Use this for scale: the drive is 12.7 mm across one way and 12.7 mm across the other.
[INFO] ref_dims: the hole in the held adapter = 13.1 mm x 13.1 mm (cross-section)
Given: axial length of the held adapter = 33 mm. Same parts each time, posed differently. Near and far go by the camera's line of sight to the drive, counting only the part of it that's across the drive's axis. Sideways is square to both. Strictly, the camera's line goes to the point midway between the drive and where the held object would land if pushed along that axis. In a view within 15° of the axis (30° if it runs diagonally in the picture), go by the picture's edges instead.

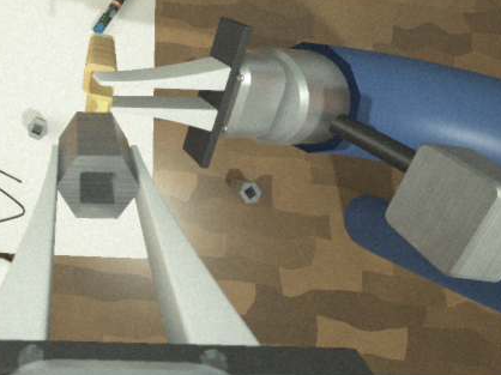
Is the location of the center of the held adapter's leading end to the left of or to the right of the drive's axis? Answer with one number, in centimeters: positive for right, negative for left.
-0.17

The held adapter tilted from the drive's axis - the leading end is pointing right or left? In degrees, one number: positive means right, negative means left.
-5

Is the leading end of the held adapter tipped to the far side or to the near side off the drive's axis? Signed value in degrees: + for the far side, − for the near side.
0

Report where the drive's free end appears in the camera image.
(98, 108)

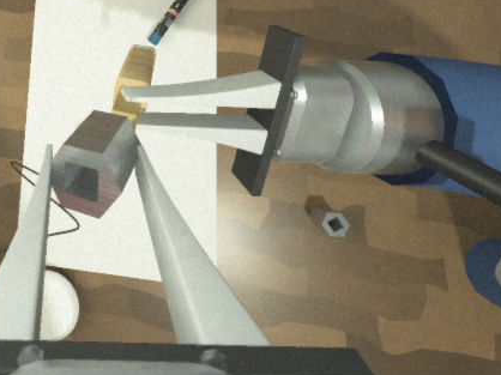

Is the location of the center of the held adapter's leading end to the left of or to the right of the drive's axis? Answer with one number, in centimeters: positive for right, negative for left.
-0.35

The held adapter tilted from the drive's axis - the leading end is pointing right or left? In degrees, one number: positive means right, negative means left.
8

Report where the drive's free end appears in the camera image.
(121, 126)

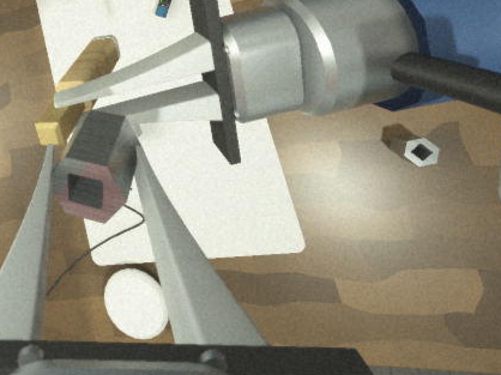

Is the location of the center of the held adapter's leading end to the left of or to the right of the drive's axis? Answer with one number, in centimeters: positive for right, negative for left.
2.34

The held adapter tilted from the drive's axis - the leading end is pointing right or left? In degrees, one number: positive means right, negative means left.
0

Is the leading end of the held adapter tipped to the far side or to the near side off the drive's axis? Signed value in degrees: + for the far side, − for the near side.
0

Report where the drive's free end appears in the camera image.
(48, 136)

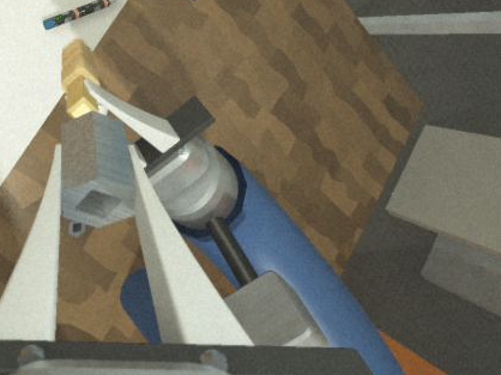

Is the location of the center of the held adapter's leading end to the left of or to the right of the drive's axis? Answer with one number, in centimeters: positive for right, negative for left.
0.31

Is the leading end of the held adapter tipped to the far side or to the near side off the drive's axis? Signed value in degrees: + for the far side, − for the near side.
-17

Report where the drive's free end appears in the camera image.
(83, 114)

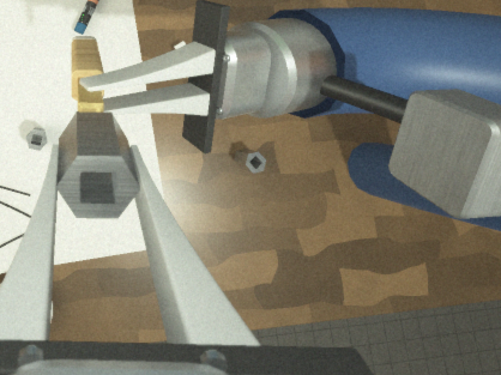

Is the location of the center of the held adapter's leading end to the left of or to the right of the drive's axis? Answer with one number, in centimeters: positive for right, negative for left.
0.00

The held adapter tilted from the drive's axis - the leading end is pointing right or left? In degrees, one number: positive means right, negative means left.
0

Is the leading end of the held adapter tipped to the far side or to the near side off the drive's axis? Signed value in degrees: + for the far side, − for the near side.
0

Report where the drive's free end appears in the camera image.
(90, 116)
